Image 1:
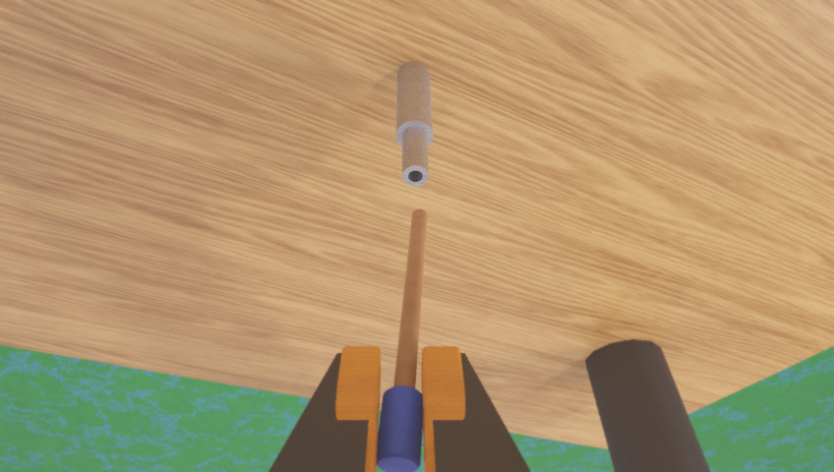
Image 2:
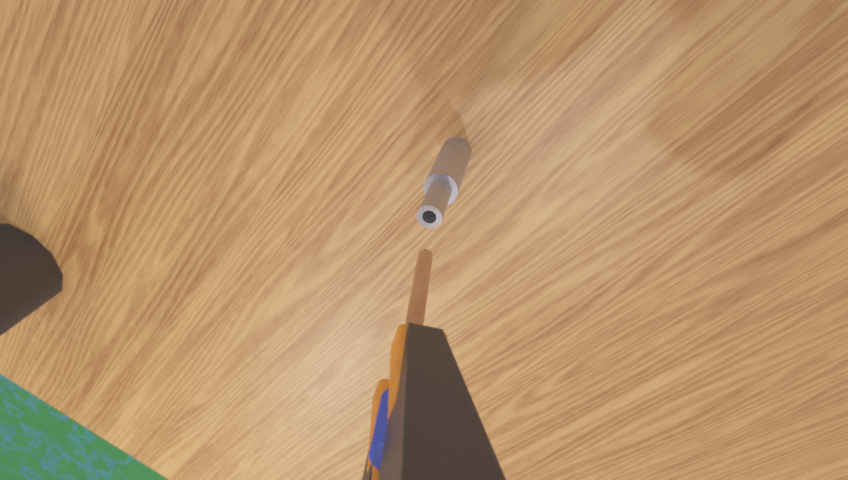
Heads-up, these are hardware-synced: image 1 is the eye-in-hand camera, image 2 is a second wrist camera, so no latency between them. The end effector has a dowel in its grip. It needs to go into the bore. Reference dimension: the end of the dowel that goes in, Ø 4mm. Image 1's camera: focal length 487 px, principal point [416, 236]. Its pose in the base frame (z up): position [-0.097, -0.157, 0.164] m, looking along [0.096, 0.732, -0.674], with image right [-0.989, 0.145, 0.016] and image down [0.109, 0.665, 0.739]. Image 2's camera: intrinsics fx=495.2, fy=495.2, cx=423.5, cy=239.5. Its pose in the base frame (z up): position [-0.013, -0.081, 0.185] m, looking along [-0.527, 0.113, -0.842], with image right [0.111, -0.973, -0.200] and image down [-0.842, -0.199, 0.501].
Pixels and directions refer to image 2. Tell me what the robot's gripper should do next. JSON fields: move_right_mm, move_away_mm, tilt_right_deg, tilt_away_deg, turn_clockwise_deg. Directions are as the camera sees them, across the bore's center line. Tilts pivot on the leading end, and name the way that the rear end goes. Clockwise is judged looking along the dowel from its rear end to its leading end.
{"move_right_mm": -3.0, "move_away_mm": -0.7, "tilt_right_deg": -6, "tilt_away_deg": 5, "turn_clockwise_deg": 0}
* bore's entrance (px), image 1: [415, 176]
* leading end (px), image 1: [419, 214]
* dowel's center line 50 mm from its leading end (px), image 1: [404, 386]
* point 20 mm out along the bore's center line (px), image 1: [416, 226]
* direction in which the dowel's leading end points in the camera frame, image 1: [0.06, -0.66, 0.74]
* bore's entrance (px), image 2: [429, 217]
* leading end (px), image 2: [425, 255]
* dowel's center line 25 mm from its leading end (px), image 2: [416, 310]
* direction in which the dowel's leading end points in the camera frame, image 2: [0.08, -0.47, 0.88]
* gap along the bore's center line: 18.6 mm
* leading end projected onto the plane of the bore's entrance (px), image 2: [437, 222]
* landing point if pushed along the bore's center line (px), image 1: [418, 168]
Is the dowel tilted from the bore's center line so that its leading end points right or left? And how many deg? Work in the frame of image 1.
right, 4°
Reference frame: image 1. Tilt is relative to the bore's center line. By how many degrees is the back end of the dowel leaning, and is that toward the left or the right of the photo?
4°, toward the left.
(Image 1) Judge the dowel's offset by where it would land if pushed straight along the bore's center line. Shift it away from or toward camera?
Away
